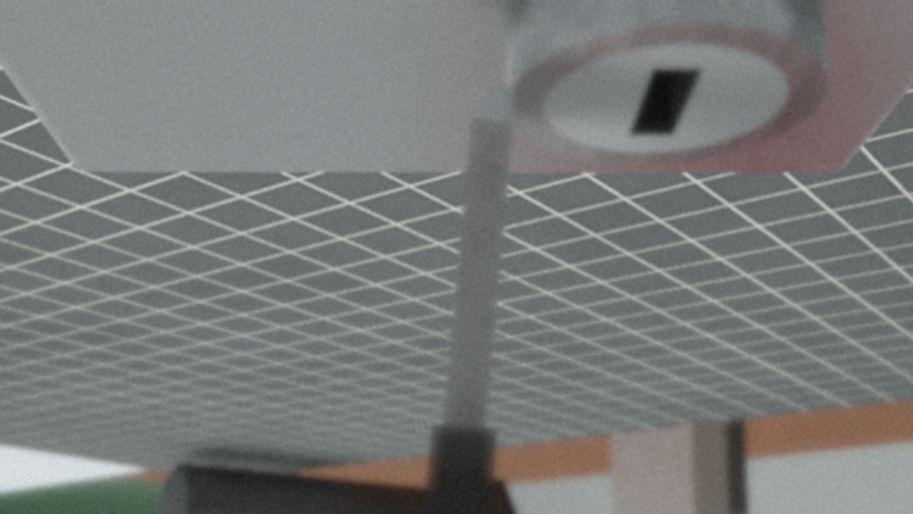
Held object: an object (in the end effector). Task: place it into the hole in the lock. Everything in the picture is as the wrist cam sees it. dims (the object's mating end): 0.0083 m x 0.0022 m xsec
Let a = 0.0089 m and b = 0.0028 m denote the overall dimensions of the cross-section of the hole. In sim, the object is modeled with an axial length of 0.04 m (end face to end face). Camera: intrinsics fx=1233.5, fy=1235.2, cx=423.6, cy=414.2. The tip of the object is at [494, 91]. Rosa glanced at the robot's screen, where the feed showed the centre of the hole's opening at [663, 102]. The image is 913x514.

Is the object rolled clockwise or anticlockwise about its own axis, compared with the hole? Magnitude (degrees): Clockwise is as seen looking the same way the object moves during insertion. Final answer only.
0°

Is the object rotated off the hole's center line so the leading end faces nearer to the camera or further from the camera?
Nearer

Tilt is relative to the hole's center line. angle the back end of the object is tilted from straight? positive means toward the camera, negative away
-6°

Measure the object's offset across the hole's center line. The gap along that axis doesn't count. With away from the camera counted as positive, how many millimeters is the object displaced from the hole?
-3.5 mm
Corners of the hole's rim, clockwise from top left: [653, 67], [703, 67], [673, 134], [628, 134]
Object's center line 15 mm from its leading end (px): [470, 349]
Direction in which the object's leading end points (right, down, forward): [0.09, -0.99, 0.07]
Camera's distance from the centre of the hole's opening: 7.7 cm

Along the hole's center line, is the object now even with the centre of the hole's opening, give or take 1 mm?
Yes
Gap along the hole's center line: 0.4 mm
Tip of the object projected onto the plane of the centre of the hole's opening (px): [494, 85]
